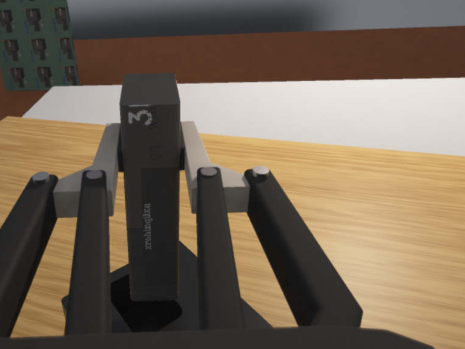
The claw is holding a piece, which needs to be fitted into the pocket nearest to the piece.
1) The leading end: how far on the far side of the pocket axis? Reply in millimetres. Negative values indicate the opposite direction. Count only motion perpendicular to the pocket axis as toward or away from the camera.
-3
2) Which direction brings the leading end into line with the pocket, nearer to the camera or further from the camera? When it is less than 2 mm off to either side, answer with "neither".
Further
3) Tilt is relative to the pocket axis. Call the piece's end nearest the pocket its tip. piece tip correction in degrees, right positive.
3.1
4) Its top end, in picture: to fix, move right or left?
left
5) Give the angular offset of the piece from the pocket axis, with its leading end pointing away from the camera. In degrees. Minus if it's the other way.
1.0
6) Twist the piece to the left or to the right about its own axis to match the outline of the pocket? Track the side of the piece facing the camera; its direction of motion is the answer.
Right
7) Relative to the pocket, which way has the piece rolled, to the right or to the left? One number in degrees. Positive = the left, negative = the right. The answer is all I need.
31.6
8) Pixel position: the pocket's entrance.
(142,299)
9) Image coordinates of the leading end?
(154,271)
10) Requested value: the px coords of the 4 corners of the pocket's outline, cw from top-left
(101,288), (144,265), (186,312), (139,342)
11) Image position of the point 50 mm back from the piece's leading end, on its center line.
(151,171)
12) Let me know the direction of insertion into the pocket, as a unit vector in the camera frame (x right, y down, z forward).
[0.07, 0.91, 0.41]
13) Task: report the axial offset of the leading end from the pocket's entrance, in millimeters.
19 mm
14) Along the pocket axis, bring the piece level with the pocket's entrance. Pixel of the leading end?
(157,303)
